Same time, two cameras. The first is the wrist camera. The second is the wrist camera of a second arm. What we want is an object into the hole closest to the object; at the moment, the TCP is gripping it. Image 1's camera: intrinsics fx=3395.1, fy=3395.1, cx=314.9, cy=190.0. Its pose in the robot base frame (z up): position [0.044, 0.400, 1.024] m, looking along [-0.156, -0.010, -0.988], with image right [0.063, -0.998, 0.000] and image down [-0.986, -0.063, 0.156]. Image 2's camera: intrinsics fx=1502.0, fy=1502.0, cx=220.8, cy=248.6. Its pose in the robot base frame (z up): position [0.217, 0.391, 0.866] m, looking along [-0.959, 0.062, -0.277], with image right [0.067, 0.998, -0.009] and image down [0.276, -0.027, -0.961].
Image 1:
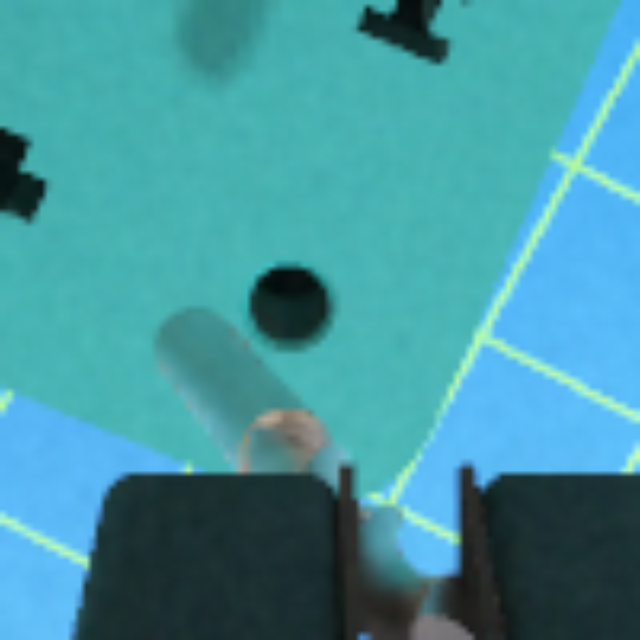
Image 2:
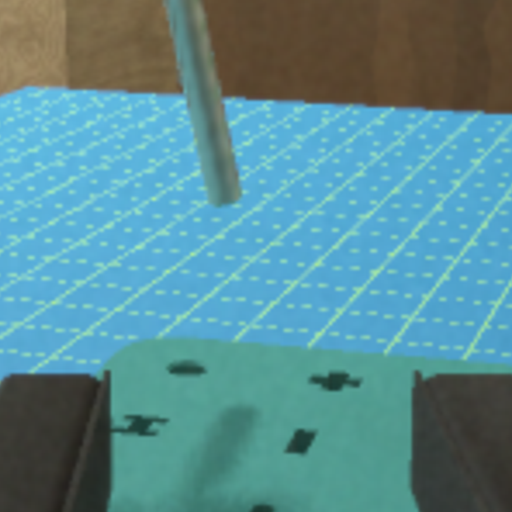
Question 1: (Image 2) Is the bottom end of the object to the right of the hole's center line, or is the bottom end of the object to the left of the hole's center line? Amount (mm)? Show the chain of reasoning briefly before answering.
Leading end at [226, 202], hole at [188, 367]
Gap along the axis ≈ 27.1 mm
Pushed straight in, it lands at [227, 371]
Its miss has a component of 39.4 px to the right
Scale that way ≈ 6.44 px/mm
Offset = 39.4 / 6.44 = 6.1 mm
Answer: right, 6.1 mm

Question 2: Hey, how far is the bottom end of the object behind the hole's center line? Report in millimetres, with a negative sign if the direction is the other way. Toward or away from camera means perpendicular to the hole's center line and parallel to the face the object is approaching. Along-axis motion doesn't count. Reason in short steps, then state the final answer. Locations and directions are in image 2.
Leading end at [226, 202], hole at [188, 367]
Gap along the axis ≈ 27.1 mm
Pushed straight in, it lands at [227, 371]
Its miss has a component of 4.2 px toward the viewer
Scale that way ≈ 2.28 px/mm
Offset = 4.2 / 2.28 = 1.8 mm
Answer: -1.8

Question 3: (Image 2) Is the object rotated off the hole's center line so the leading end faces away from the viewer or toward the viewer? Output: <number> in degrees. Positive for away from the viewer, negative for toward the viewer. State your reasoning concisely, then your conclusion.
If it were straight, the object would be seen about 76° from end-on
It's seen about 74° from end-on
Its back end leans 76 - 74 = 2° toward the viewer, so its leading end points away from the viewer
Answer: 2

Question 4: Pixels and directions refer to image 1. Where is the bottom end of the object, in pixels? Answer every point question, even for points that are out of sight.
[194, 346]

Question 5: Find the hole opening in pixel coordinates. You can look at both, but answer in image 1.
[288, 305]

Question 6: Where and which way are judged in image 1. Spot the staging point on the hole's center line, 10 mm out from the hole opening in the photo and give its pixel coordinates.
[287, 332]

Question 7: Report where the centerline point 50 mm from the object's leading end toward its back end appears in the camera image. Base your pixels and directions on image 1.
[354, 535]

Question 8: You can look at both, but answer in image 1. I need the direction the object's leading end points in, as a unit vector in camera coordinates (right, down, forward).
[-0.19, -0.14, 0.97]

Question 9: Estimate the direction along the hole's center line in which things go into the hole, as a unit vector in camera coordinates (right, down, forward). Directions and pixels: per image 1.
[0.00, -0.16, 0.99]

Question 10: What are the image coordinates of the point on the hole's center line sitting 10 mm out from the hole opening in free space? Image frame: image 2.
[187, 306]

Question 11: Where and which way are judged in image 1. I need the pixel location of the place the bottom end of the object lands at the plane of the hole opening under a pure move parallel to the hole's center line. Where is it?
[207, 271]
